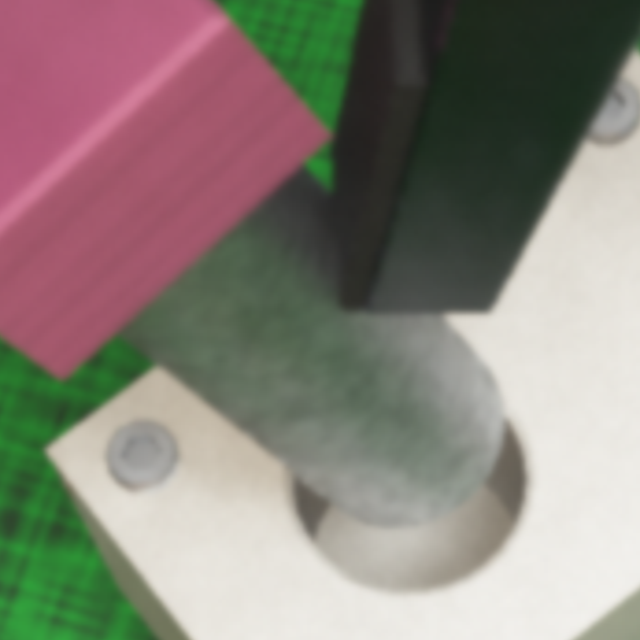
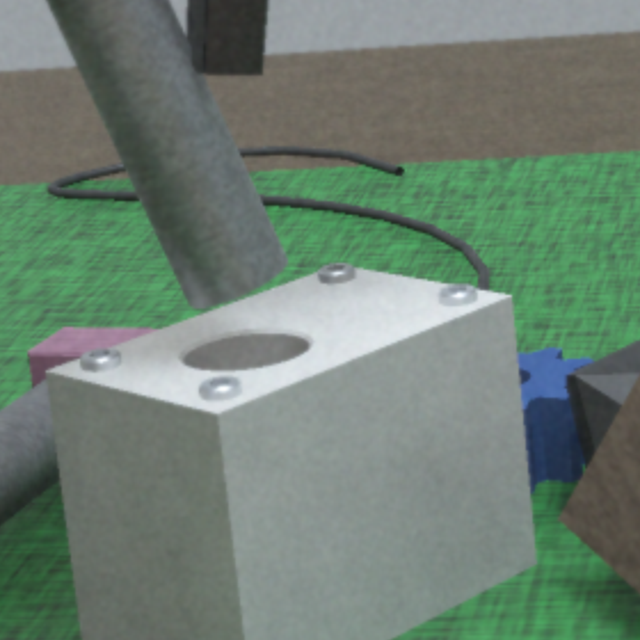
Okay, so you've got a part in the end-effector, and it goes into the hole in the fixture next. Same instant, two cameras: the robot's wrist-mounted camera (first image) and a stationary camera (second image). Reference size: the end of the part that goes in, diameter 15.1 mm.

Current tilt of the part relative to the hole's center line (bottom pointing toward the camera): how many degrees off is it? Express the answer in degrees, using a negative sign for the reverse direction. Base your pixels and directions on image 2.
0
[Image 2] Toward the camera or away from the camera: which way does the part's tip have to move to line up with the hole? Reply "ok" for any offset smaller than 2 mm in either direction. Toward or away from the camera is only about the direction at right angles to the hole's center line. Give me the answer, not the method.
ok
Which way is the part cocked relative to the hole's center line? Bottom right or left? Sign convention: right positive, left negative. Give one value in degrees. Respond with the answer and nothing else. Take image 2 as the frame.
18
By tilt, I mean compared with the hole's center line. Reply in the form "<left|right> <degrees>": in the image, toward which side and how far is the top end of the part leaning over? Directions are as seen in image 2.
left 18
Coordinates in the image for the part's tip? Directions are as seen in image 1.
(404, 427)
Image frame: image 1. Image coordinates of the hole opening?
(408, 474)
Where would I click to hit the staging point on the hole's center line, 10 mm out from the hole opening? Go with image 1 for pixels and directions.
(403, 432)
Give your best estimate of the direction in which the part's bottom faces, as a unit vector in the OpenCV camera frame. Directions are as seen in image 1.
[0.42, 0.35, 0.84]
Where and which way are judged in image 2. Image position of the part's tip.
(238, 282)
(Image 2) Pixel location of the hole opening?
(246, 349)
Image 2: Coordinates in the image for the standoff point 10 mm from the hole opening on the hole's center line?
(238, 280)
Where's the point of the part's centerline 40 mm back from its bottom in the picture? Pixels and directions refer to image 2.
(118, 22)
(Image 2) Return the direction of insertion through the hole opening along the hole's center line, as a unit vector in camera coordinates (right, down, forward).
[0.10, 0.97, 0.21]
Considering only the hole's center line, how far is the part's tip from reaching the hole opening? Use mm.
9.6 mm
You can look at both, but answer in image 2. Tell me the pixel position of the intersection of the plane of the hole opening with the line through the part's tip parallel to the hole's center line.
(246, 348)
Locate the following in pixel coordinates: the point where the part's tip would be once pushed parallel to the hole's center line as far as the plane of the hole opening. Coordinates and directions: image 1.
(408, 468)
